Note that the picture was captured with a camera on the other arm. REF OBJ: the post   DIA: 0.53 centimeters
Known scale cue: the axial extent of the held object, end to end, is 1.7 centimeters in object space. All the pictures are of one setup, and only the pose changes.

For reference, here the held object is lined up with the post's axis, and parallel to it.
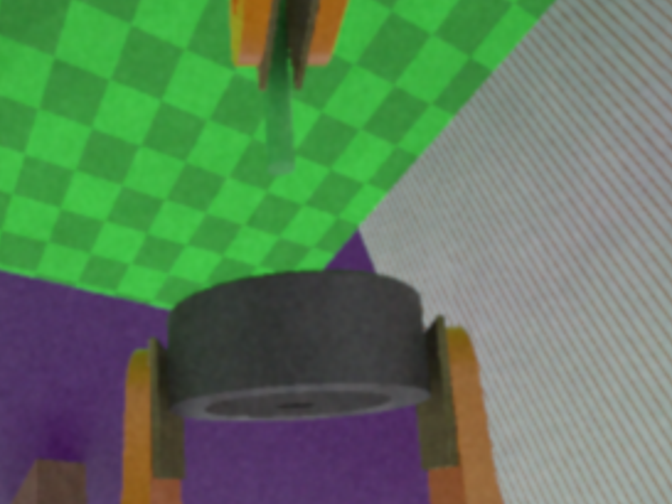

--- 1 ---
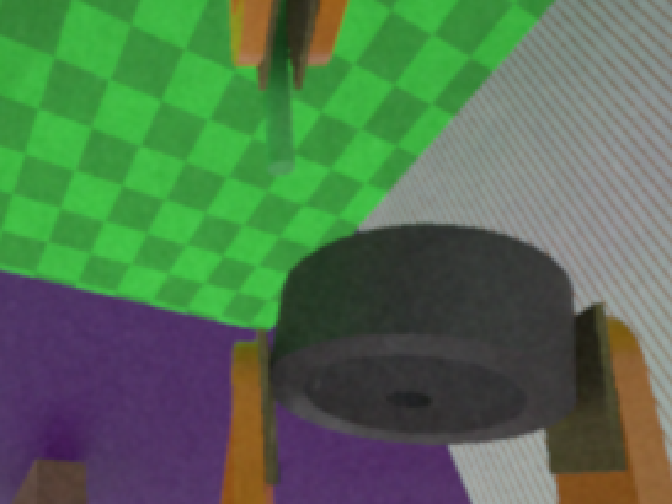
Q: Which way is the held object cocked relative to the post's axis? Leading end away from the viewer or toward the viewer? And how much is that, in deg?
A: Away, 14°

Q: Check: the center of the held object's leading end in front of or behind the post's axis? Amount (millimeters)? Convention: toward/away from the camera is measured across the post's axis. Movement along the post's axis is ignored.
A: In front, 3.5 mm

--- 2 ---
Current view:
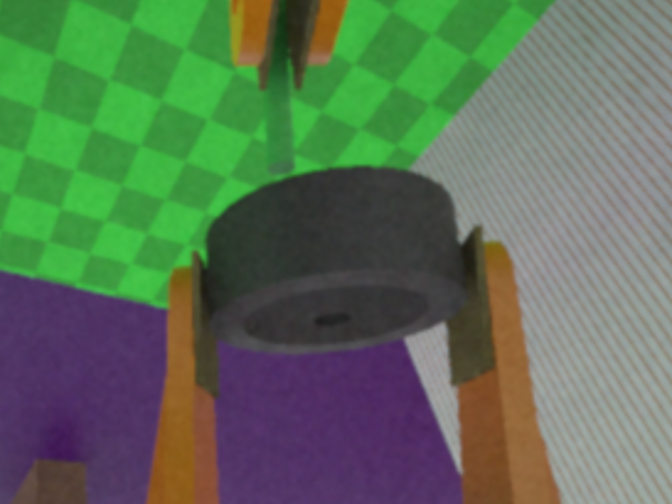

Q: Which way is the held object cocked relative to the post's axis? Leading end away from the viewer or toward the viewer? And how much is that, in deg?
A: Away, 3°

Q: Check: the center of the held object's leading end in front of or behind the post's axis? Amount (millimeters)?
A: Behind, 2.1 mm
